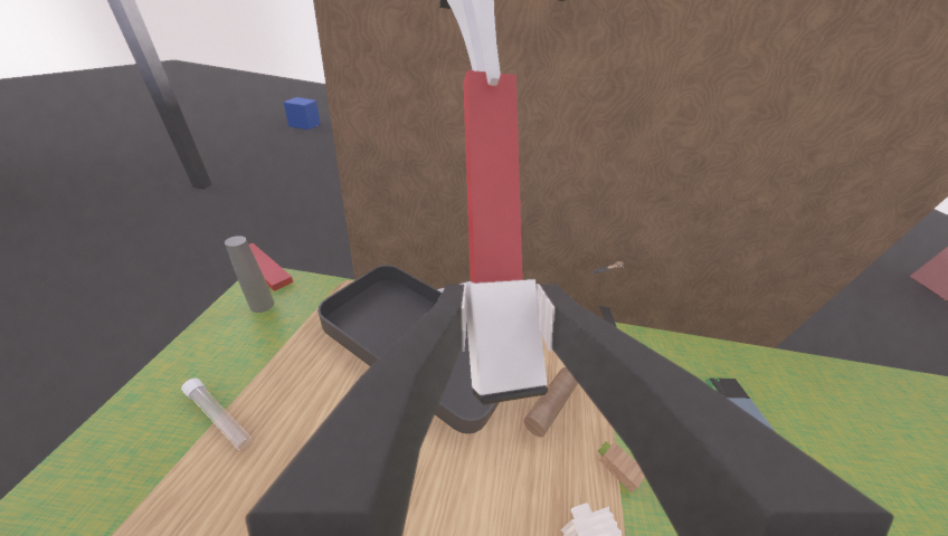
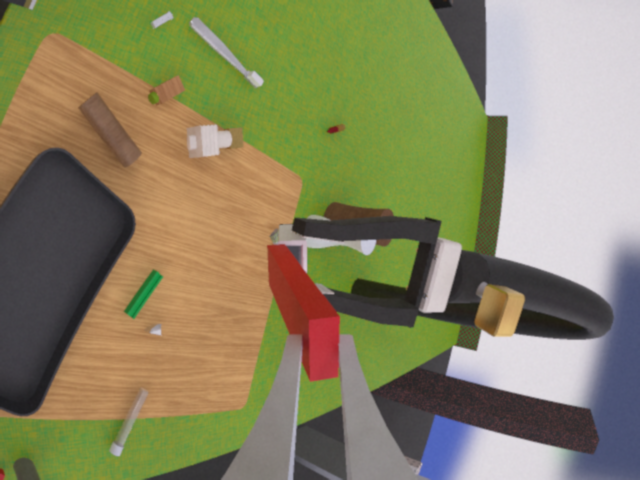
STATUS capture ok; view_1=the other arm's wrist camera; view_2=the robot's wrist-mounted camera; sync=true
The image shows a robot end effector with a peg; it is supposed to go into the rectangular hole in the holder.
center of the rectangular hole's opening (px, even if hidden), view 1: (498, 283)
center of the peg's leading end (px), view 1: (496, 281)
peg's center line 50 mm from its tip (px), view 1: (493, 187)
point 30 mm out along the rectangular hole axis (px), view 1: (493, 225)
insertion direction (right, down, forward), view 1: [0.09, 0.99, -0.13]
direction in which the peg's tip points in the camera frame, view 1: [0.04, 1.00, 0.03]
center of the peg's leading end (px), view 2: (276, 264)
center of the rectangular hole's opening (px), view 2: (292, 265)
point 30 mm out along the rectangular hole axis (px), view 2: (294, 282)
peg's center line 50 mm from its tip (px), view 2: (292, 293)
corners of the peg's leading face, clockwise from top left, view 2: (267, 245), (284, 243), (285, 283), (268, 284)
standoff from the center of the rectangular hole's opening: 1.9 mm
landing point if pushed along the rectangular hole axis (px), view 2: (276, 263)
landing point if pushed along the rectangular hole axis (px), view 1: (496, 284)
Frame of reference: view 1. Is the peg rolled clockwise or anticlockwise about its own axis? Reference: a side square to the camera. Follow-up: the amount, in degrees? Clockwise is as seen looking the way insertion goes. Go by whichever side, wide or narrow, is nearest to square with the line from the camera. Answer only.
anticlockwise, 17°
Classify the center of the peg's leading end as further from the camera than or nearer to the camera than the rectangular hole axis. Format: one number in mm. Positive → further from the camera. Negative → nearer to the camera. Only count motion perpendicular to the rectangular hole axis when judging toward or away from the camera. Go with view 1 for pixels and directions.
+10.2
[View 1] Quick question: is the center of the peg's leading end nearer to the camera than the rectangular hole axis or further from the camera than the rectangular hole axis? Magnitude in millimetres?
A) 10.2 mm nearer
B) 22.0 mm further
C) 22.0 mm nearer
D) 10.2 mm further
D
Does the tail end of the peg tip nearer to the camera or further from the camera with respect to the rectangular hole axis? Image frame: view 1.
nearer
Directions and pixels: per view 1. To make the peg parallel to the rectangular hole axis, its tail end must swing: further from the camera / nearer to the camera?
further
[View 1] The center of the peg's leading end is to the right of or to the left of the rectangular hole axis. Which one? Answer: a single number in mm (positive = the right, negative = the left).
-1.2
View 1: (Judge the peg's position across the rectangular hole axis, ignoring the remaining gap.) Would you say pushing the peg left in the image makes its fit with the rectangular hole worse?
Yes
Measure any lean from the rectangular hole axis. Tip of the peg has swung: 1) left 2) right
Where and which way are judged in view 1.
1
